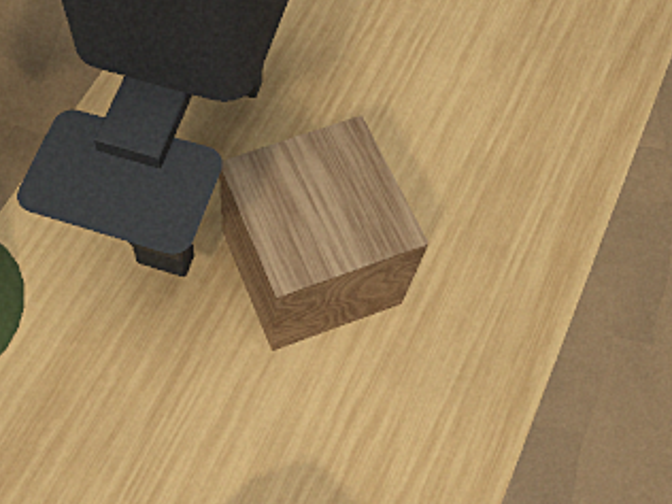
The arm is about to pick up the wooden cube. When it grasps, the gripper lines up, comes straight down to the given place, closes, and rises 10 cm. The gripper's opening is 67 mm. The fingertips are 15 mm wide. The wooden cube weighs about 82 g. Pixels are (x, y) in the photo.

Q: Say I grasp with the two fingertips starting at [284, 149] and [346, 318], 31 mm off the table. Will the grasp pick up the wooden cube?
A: Yes
